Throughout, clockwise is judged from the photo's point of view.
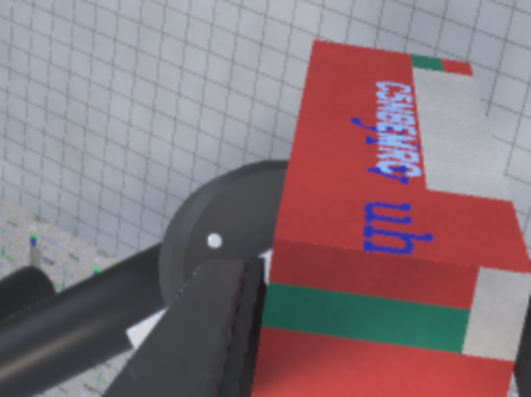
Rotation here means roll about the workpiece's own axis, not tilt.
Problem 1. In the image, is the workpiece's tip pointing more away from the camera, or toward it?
away
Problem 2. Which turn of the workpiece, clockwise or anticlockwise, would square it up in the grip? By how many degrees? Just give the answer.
9° anticlockwise
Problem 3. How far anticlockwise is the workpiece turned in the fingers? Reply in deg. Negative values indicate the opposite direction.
-9
